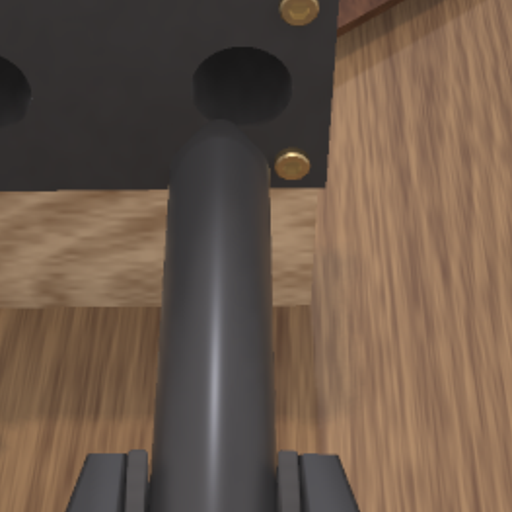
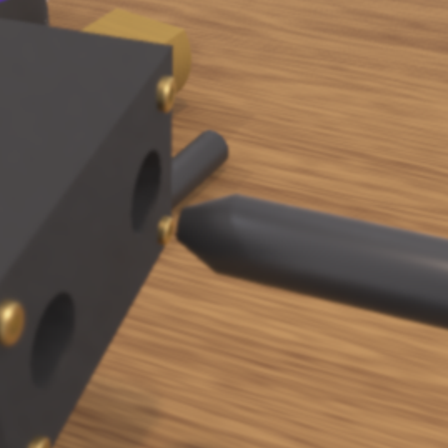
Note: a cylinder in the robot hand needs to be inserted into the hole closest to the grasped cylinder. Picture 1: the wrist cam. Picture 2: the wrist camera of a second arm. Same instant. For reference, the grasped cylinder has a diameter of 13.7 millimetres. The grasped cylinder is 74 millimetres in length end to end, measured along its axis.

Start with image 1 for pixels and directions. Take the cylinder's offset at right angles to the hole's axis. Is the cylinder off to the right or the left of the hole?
It's off to the left.
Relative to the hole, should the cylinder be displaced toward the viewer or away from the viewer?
Toward the viewer
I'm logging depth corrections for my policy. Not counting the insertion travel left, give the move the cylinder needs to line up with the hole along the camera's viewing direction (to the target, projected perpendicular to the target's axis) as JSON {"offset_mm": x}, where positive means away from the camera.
{"offset_mm": -2.4}
